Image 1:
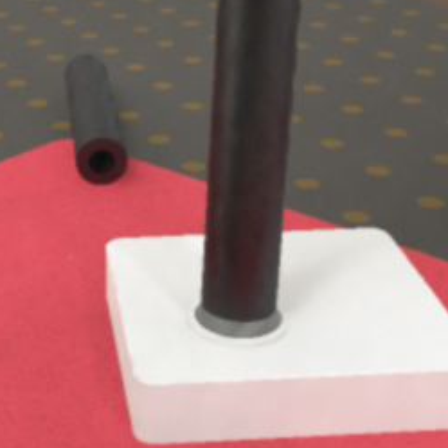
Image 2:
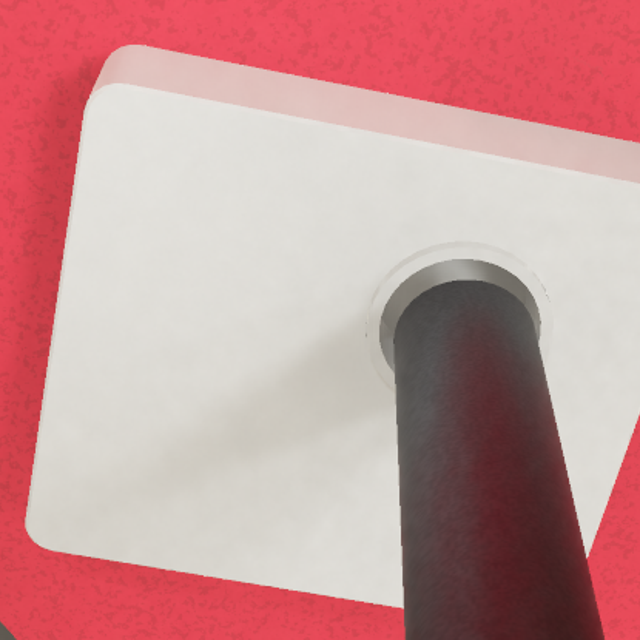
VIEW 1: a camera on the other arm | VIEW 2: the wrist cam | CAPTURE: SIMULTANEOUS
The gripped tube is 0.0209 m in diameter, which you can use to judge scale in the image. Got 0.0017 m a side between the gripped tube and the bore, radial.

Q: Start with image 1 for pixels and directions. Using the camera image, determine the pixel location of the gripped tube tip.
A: (238, 303)

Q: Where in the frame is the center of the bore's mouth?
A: (238, 315)

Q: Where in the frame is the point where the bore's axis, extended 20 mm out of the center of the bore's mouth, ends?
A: (240, 251)

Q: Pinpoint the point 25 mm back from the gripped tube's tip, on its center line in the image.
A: (244, 221)

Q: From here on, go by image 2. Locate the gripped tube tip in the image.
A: (464, 342)

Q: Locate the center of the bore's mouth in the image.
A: (459, 331)

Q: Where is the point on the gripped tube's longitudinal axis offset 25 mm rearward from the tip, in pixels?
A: (477, 441)

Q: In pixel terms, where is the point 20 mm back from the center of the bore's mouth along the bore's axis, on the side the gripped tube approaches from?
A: (474, 403)

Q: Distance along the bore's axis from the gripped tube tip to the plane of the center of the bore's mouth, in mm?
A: 4.1 mm

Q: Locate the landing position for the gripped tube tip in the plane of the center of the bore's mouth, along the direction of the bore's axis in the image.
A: (461, 328)

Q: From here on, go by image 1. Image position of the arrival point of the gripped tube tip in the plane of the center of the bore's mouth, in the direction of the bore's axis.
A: (237, 316)

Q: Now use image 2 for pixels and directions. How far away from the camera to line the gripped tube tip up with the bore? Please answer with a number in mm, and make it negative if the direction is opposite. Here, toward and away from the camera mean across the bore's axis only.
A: +0.4

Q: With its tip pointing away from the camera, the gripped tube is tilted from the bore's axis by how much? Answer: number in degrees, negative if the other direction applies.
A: -1

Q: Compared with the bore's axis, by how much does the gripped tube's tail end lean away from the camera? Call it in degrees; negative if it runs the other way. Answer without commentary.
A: +1
